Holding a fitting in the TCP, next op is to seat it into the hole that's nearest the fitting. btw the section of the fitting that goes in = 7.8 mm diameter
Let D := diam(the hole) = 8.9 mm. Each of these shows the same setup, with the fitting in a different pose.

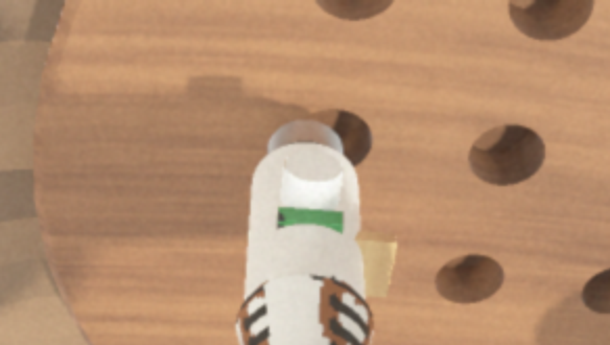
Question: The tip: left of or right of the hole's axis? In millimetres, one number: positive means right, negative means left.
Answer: -2.9

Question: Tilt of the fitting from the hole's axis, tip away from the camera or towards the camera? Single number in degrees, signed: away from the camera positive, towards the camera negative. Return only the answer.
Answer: +4

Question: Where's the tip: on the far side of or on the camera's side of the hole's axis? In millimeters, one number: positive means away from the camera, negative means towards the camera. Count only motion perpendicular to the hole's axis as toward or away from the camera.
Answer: -1.9

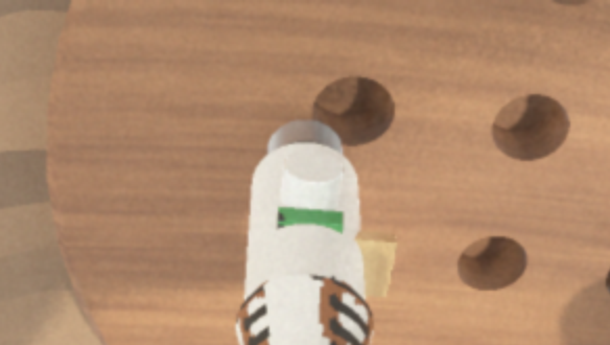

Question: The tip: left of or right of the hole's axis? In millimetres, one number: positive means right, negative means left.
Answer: -5.6

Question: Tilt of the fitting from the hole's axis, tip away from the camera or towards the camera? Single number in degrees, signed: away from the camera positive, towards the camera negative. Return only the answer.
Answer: 0

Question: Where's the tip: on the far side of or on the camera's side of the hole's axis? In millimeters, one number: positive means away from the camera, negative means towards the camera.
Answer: +1.7

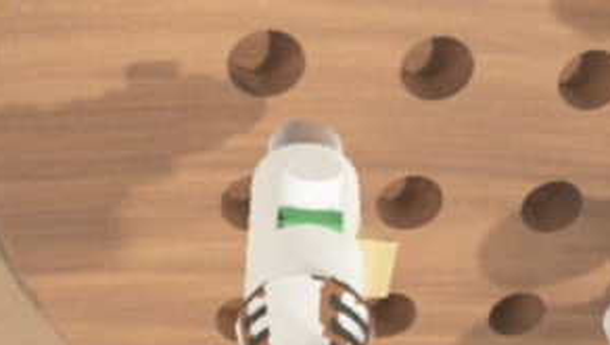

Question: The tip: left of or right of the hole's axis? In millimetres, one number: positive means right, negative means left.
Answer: +1.8

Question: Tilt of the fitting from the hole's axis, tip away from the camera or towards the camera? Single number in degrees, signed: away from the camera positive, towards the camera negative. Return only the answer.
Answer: +2

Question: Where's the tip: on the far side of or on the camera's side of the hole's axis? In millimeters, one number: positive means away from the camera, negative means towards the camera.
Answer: +4.3
